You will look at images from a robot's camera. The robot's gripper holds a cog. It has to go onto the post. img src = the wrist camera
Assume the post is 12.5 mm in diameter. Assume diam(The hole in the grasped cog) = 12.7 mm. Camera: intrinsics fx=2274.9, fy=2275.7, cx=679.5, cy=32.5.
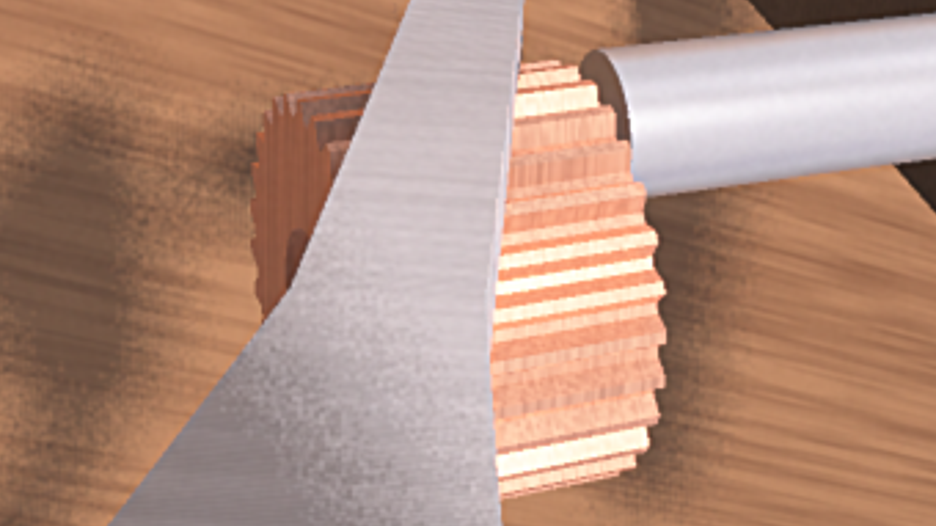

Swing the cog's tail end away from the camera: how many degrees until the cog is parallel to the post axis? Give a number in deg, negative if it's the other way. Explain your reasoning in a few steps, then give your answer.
If it were straight, the cog would be seen about 70° from end-on
It's seen about 69° from end-on
Its tail end leans 70 - 69 = 1° closer to the camera, so its leading end points farther from the camera
So: +1

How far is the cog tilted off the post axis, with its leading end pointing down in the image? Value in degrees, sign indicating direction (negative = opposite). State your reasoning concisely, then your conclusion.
Leading end at [578, 266]
10 mm back along its center line: [459, 286]
If it were straight, that would be at [458, 284]
The difference has a component of 2.2 px down in the image
At about 12.99 px/mm, that's 2.2 / 12.99 = 0.2 mm
Its tail end leans asin(0.2 / 10) = 1° that way, so its leading end points up in the image
So: -1
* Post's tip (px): [602, 125]
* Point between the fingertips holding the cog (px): [466, 237]
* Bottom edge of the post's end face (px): [612, 202]
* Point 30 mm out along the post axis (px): [234, 170]
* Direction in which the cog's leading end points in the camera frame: [0.90, -0.11, 0.41]
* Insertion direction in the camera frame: [0.91, -0.10, 0.39]
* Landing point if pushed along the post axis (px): [628, 259]
